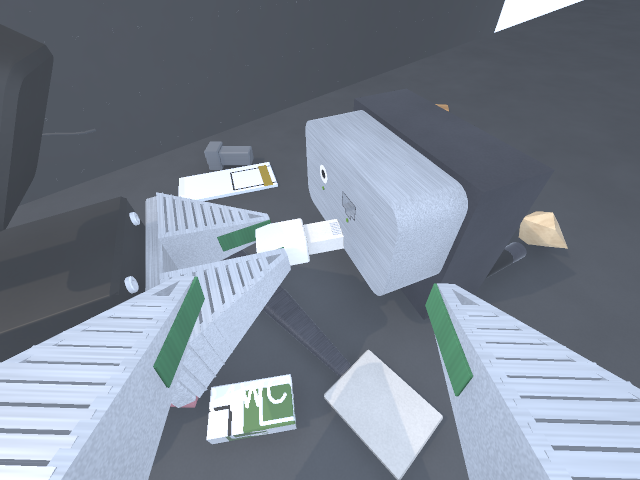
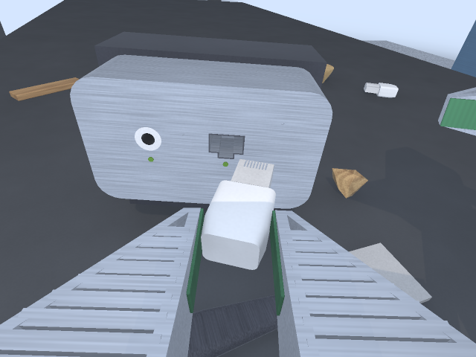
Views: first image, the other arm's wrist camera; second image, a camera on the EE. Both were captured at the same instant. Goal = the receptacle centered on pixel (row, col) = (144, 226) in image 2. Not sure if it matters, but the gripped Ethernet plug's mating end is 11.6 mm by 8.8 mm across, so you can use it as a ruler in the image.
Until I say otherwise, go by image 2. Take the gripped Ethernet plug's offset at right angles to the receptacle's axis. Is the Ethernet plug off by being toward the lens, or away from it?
Away from the lens, 4.3 mm.
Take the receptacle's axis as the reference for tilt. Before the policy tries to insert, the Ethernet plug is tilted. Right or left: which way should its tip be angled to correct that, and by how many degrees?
Left, 12 degrees
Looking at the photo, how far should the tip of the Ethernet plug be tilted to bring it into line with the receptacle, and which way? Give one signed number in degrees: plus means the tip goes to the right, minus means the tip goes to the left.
-12°
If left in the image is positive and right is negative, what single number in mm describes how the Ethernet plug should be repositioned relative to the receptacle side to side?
+10.7 mm
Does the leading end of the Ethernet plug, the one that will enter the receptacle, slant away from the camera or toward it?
toward
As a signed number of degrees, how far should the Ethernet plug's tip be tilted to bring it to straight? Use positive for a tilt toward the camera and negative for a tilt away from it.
-3°
